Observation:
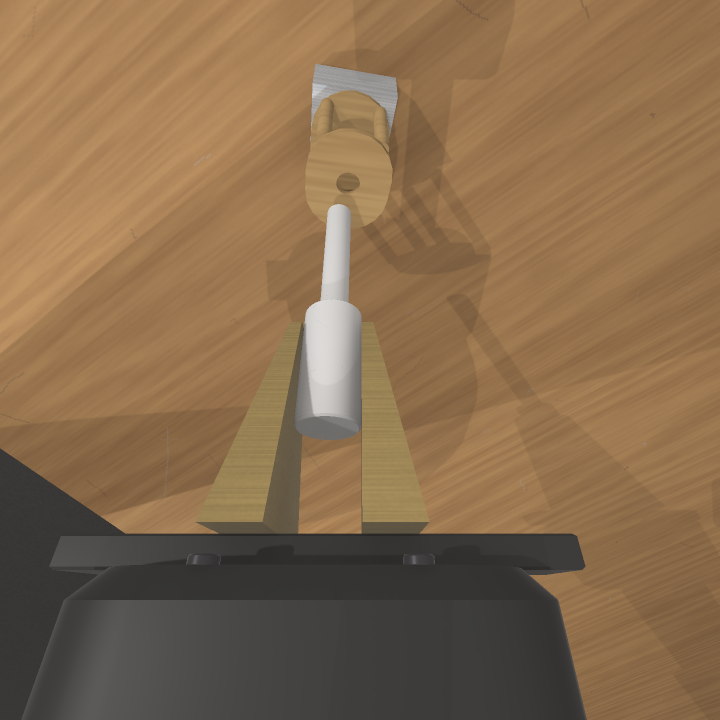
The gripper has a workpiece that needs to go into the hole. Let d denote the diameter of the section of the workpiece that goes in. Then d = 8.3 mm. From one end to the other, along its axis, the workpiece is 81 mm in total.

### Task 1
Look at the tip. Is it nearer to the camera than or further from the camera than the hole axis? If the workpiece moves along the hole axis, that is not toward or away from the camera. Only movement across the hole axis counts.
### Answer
Further
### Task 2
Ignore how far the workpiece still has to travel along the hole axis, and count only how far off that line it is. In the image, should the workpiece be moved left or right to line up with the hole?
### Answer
Right
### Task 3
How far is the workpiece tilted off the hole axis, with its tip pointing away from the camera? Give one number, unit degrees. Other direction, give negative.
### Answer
0
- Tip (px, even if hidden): [339, 213]
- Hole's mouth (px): [348, 183]
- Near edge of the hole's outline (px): [348, 172]
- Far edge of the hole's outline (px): [347, 194]
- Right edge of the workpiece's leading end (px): [349, 214]
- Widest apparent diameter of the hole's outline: 24 px
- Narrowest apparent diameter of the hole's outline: 22 px
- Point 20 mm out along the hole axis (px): [347, 219]
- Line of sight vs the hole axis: 33°
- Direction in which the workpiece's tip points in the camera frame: [0.01, -0.85, 0.53]
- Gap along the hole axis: 12.0 mm
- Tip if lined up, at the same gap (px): [347, 204]
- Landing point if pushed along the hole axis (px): [340, 193]
